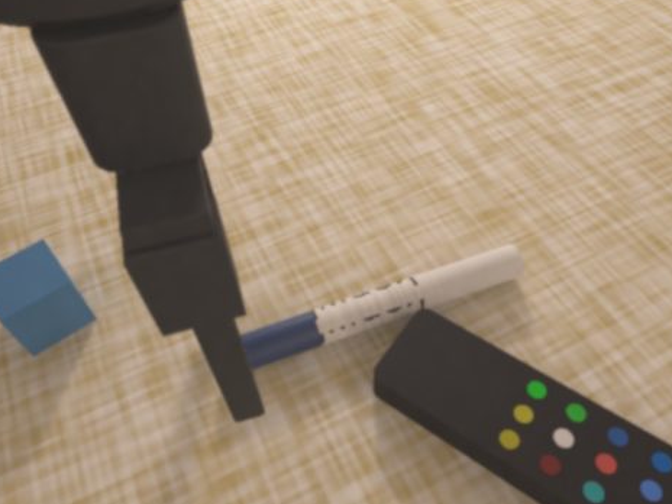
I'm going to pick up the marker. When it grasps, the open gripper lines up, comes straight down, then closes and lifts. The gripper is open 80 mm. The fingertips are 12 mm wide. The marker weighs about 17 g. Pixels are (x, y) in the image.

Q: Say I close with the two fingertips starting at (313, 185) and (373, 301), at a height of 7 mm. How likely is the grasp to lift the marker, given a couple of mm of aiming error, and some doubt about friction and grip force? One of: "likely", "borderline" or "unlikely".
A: unlikely
